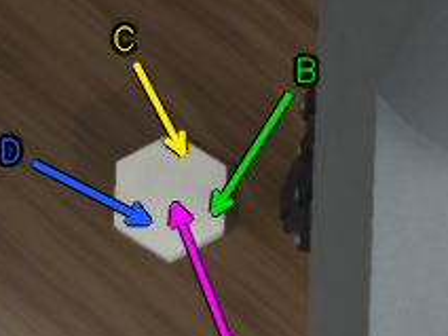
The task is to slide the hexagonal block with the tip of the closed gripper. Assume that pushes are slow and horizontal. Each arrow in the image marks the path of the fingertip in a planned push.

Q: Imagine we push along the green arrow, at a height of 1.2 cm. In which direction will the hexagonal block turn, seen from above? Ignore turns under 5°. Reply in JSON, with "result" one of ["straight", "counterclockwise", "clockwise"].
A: {"result": "clockwise"}
